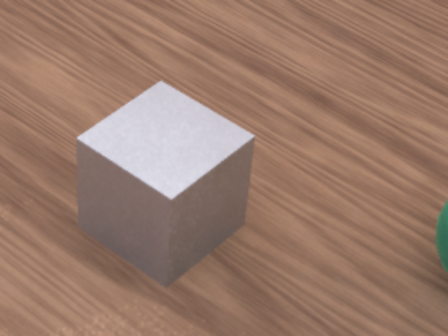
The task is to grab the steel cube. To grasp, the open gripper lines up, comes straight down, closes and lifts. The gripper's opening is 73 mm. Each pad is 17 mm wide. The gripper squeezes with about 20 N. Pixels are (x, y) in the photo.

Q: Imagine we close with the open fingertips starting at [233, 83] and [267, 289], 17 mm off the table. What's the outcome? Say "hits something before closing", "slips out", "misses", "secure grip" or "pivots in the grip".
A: slips out
